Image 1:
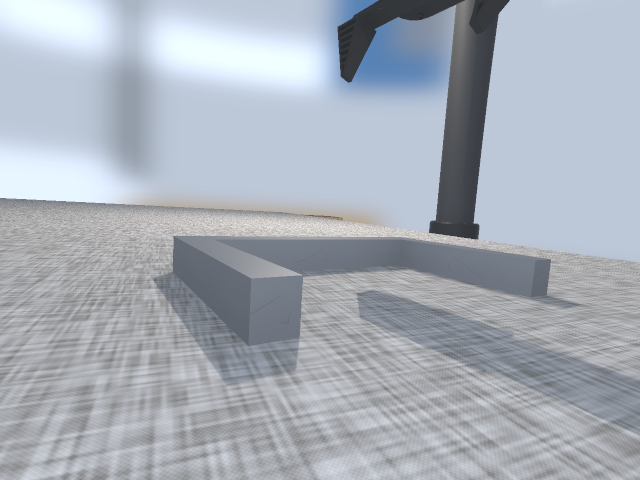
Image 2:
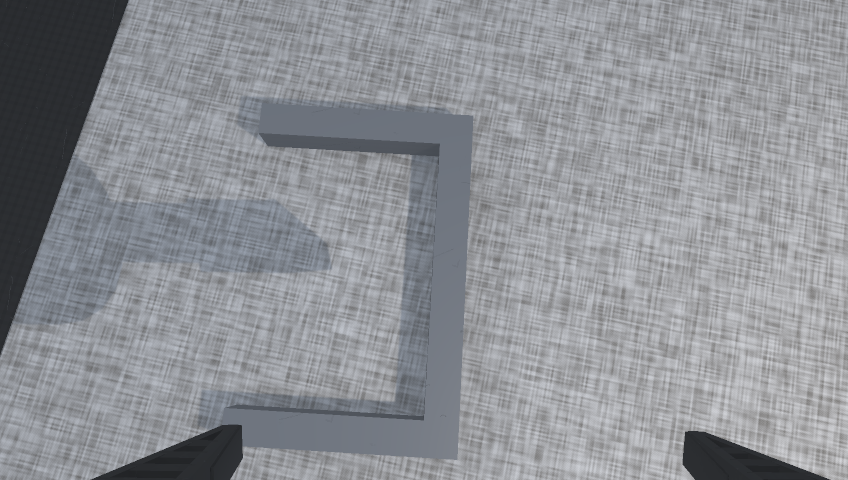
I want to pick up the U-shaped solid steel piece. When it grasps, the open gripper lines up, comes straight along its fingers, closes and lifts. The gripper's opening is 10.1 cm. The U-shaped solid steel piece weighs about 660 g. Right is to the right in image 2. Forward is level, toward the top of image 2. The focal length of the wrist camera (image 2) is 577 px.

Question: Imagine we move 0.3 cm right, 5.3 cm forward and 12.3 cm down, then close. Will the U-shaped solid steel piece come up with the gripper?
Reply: Yes.
